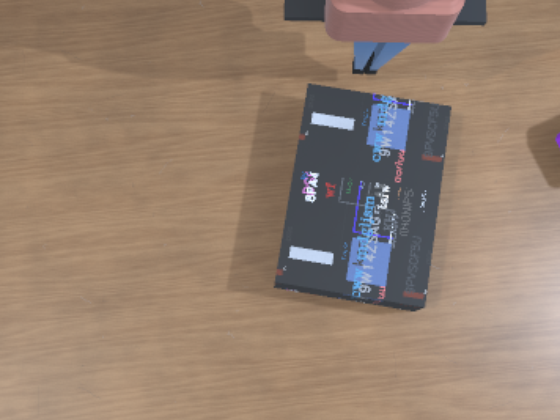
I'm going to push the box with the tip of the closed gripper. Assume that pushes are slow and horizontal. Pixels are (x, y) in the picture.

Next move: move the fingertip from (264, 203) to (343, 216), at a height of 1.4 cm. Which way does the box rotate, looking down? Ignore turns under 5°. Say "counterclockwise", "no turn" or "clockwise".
counterclockwise
